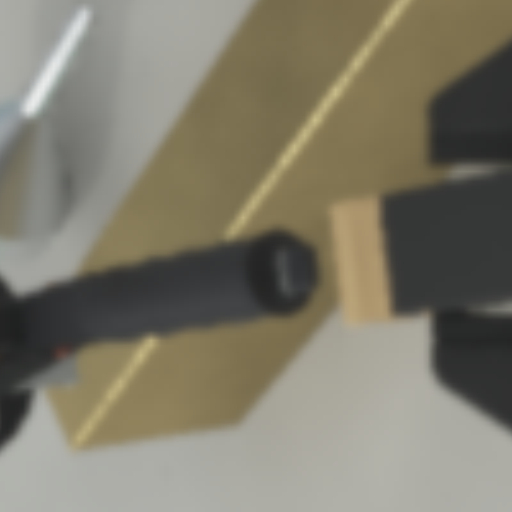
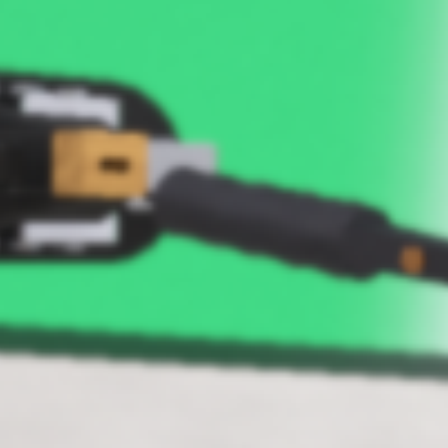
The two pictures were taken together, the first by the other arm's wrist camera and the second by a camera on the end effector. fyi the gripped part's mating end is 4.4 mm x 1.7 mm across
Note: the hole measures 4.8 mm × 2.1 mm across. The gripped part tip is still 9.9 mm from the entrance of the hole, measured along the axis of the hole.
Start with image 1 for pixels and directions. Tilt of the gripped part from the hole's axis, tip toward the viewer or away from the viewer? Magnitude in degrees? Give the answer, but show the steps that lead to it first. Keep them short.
Tip at [312, 266]
50 mm back along its center line: [43, 319]
If it were straight, that would be at [3, 323]
The difference has a component of 38.3 px away from the viewer
At about 7.09 px/mm, that's 38.3 / 7.09 = 5.4 mm
Its rear end leans asin(5.4 / 50) = 6° that way, so its tip points toward the viewer
=> toward, 6°

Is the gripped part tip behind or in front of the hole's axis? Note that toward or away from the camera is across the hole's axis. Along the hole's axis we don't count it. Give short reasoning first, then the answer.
Image 1: tip at [312, 266], hole at [364, 264]
Image 2: tip at [156, 196], hole at [115, 165]
Let g be the gap along the axis, d the offset away from image 1's camera, and s the offset downward in image 1
s ≈ -0.6 mm
In image 1 it looks 4.9 mm out along the axis: 0.74 g - 0.67 d = 4.9
In image 2 it looks 3.7 mm across the axis (down is positive): 0.99 d + 0.12 s = 3.7
Solving: g = 10.1 mm, d = 3.8 mm
=> behind
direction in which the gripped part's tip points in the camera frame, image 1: [0.65, -0.13, -0.75]
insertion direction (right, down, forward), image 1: [0.73, -0.14, -0.67]
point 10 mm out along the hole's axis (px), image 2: [164, 166]
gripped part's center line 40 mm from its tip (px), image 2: [394, 250]
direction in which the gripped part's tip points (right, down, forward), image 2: [-0.72, -0.19, 0.66]
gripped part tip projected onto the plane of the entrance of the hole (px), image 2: [108, 194]
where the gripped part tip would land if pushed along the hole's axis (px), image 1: [390, 252]

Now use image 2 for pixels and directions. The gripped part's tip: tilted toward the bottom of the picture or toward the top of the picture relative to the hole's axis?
up

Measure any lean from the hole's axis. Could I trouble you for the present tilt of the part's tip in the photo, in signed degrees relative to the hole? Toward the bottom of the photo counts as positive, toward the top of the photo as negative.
-6°

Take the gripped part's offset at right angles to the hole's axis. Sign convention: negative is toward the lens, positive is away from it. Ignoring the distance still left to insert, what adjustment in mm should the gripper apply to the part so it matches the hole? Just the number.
1.0

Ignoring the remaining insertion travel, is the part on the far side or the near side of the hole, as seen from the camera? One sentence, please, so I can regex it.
It is on the near side.
